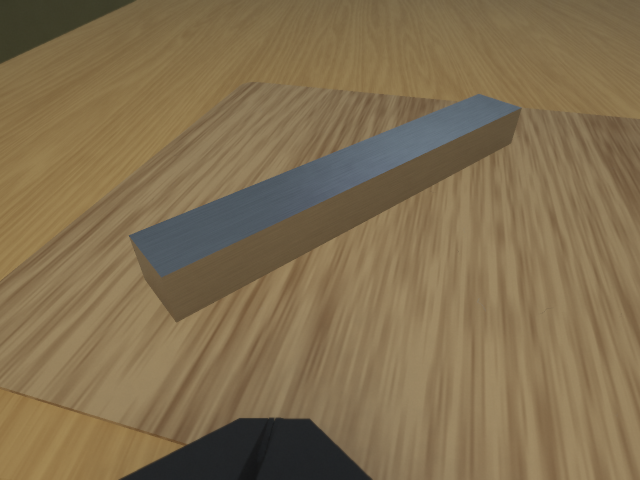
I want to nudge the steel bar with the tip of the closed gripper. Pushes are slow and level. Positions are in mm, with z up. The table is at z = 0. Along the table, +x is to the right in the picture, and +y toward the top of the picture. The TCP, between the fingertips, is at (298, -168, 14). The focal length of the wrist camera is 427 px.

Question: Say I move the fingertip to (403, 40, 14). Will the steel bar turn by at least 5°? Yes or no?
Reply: Yes

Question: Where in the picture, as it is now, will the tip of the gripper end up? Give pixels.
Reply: (460, 124)

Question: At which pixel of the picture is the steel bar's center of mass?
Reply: (367, 177)

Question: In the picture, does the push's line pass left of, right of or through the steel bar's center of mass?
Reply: Right of it
